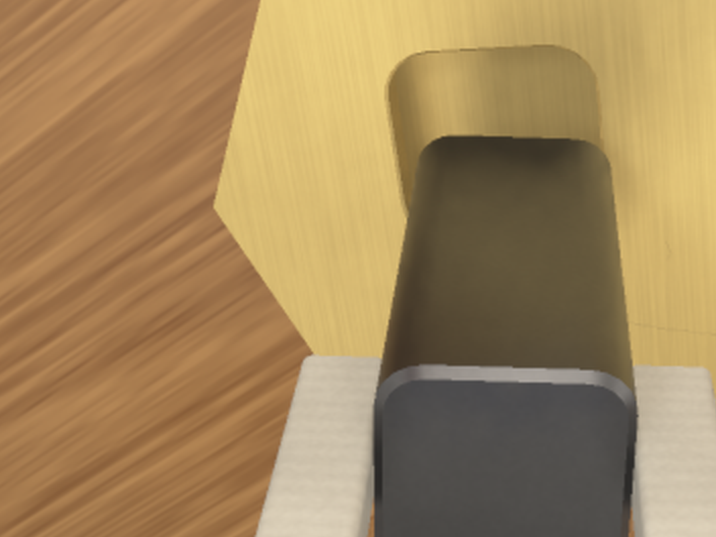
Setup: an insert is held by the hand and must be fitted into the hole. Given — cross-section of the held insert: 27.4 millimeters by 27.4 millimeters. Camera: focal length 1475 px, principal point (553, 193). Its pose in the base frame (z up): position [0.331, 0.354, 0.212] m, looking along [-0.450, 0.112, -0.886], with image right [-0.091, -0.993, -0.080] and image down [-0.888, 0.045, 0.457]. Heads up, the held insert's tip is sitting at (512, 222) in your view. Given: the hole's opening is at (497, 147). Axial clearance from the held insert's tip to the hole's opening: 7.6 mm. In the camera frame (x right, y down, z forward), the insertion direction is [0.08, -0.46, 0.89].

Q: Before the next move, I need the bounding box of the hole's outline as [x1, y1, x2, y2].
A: [381, 44, 608, 242]
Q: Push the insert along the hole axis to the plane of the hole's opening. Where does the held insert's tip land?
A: (517, 197)
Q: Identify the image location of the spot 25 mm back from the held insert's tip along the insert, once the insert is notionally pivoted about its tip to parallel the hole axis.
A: (492, 314)
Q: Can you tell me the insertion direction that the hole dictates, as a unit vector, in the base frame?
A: [0.00, 0.00, -1.00]
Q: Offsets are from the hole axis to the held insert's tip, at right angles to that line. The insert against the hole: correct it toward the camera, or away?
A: toward the camera
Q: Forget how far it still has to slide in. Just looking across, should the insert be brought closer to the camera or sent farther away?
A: closer
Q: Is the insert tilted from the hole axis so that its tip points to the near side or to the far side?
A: far side
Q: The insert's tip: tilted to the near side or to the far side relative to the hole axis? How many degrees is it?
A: 3° to the far side
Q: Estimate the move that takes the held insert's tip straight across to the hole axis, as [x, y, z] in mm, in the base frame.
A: [8.4, 2.1, 0.0]
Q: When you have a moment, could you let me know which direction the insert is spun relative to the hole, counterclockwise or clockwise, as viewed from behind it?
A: Clockwise
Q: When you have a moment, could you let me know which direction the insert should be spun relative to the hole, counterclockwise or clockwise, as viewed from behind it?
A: Counterclockwise
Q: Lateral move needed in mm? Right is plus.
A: -4.6 mm
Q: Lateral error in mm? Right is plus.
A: 4.6 mm
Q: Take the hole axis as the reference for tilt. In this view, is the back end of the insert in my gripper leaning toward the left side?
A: No
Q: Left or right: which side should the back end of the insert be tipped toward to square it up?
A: Left
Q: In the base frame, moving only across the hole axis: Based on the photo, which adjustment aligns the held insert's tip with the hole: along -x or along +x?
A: +x
